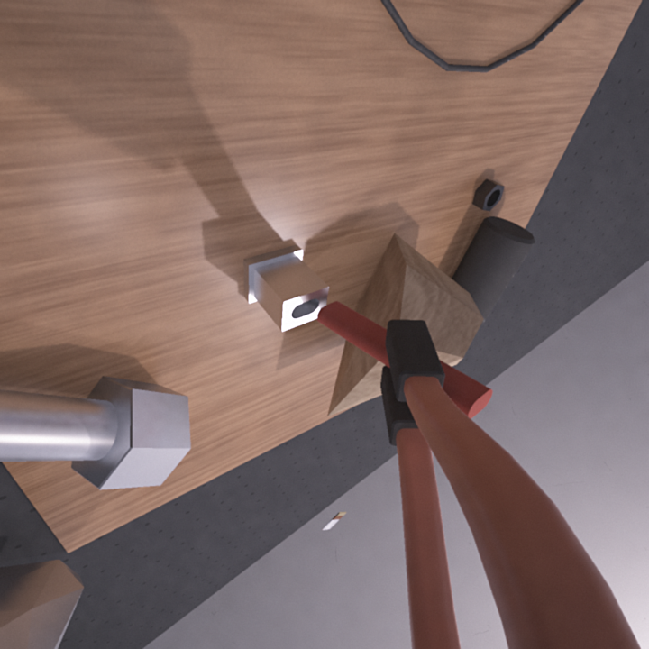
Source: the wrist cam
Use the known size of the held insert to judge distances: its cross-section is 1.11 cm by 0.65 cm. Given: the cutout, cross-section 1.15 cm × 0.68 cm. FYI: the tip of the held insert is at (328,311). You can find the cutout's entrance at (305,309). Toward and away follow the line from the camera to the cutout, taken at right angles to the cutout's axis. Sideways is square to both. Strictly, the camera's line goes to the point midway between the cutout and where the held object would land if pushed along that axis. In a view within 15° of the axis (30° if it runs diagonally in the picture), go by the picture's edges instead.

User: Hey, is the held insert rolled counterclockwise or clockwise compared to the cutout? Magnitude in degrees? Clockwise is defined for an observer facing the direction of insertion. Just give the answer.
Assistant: clockwise, 2°
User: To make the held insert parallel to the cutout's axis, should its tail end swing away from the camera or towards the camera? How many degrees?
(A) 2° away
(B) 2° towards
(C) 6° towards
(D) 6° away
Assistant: D
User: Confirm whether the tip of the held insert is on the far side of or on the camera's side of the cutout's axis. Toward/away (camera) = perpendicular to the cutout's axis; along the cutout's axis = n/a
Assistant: far side
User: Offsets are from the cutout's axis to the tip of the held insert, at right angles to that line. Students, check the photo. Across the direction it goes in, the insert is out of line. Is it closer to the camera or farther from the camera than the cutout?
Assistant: Farther
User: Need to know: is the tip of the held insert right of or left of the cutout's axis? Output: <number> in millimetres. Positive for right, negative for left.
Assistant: 5
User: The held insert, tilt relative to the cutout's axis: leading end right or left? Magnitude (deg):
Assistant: left, 11°
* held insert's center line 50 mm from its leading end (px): (450,385)
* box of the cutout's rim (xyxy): [291, 298, 319, 319]
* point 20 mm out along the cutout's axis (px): (340,346)
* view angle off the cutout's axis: 53°
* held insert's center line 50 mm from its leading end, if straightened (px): (430,417)
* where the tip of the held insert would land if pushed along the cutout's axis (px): (323,306)
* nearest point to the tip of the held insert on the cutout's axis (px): (310,314)
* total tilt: 13°
